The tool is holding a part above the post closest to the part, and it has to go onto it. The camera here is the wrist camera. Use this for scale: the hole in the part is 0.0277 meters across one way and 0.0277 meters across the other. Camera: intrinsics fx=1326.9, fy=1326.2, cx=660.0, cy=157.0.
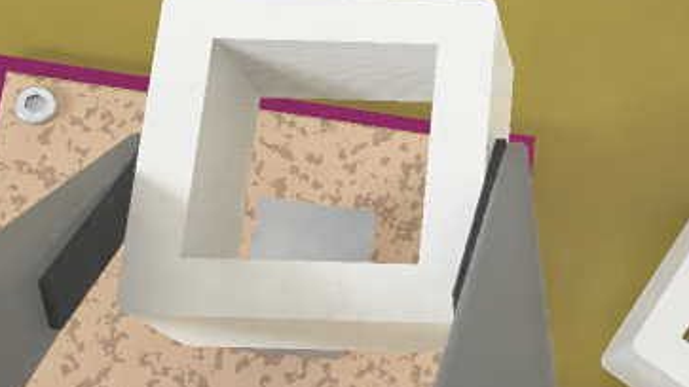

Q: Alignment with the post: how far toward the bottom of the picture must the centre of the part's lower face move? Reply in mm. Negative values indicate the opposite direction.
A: 6.6

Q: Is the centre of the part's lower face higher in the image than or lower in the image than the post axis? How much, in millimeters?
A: higher, 6.6 mm

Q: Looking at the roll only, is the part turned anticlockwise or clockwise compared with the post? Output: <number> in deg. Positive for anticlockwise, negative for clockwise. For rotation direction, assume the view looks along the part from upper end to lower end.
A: 1.3

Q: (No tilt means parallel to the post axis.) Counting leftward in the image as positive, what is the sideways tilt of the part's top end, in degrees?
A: 18.6°

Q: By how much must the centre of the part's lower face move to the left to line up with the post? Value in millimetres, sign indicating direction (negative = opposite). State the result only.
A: 3.8

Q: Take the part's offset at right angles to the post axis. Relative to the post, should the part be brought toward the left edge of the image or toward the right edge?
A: It should be brought toward the left edge.

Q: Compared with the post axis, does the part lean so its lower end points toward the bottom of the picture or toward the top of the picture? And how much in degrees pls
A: down, 1.4°

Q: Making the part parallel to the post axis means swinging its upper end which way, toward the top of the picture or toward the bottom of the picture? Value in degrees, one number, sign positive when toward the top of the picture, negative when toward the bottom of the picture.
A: -1.4

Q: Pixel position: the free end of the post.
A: x=310, y=260

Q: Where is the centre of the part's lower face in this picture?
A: x=350, y=196

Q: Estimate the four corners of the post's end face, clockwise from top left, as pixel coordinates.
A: x=259, y=196, x=376, y=211, x=362, y=324, x=241, y=311

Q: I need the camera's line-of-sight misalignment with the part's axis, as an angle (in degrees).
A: 21.1°

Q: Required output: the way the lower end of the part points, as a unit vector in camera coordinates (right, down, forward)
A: [0.00, 0.31, 0.95]

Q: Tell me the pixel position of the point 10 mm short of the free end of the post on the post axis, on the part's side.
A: x=316, y=244

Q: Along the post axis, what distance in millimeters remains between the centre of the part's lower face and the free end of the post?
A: Hard to tell when looking along the axis: about 0 to 14 mm. A side view would settle it.

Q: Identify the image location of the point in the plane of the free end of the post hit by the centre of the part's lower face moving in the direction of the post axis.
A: x=342, y=216
